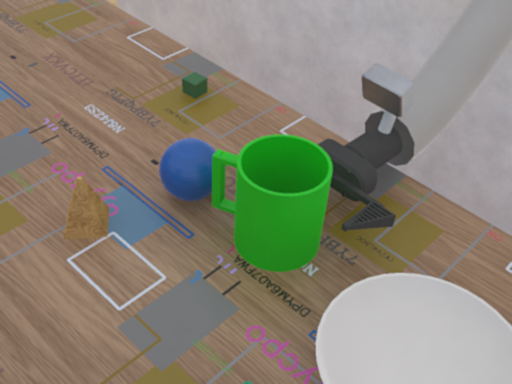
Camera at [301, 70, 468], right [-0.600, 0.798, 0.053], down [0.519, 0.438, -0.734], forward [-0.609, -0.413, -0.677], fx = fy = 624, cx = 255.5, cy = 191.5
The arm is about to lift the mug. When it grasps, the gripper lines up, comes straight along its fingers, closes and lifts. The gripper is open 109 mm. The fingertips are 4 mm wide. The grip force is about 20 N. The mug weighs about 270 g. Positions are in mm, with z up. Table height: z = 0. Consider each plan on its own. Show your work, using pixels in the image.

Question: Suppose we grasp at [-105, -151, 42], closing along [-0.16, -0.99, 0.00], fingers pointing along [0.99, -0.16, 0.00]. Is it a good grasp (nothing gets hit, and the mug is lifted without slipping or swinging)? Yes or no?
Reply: Open fingertips: [262, 169] and [341, 226]
Their height above the table: 42 mm
Way in: clear.
The fingers overlap it by 16 mm from their tips.
They meet a corner or a slope.
That's too steep for friction to hold.
Answer: No

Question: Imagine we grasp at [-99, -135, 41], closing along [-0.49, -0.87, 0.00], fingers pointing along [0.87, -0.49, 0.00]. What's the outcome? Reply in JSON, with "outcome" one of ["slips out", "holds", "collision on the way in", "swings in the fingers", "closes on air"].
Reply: Open fingertips: [285, 174] and [336, 246]
Their height above the table: 41 mm
Way in: clear.
The fingers overlap it by 15 mm from their tips.
They meet a corner or a slope.
That's too steep for friction to hold.
Answer: {"outcome": "slips out"}
